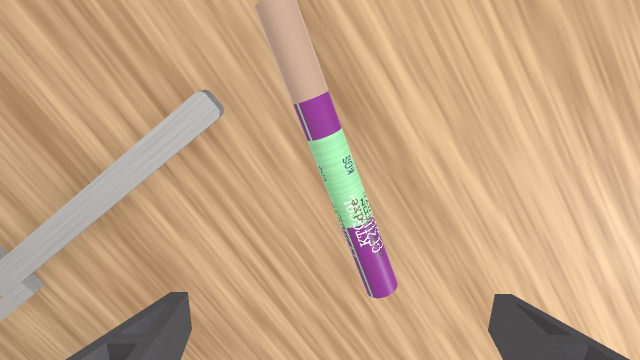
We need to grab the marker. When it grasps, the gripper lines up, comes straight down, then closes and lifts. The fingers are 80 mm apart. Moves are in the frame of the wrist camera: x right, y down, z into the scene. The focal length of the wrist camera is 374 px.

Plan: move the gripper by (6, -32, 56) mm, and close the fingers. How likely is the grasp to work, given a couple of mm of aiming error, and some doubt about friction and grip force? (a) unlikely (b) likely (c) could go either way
a

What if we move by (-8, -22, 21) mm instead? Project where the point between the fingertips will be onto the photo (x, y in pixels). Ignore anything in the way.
(311, 221)

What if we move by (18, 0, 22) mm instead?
(394, 288)
